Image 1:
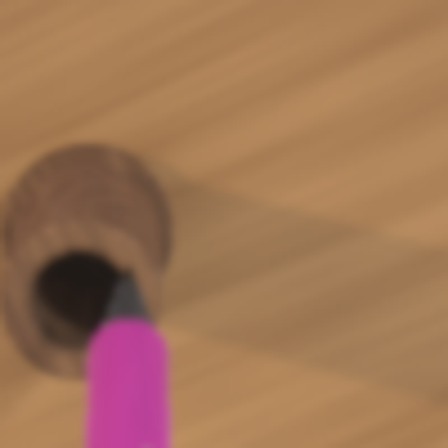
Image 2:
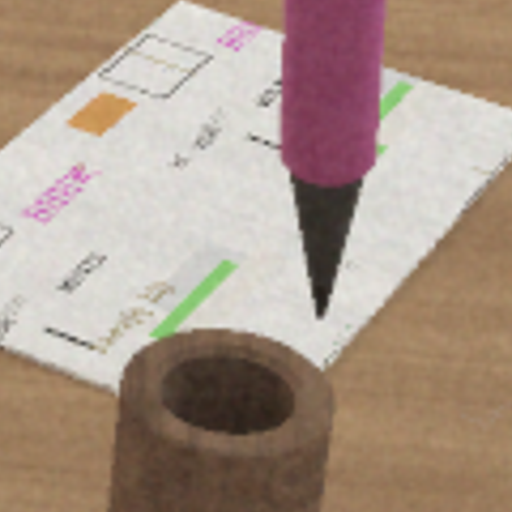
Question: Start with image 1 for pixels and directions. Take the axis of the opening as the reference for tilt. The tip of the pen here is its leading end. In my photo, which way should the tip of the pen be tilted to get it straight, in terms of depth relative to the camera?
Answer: Away from the camera
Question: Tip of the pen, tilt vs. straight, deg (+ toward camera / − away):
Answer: 11°
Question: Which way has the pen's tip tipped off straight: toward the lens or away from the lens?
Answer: Toward the lens, by 11°.
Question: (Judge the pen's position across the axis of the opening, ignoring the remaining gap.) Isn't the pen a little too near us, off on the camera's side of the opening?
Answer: Yes
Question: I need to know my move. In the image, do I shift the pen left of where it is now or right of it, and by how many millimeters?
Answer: Left of it, 5.7 mm
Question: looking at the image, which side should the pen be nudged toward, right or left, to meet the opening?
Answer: left
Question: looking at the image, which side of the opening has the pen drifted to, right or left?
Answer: right
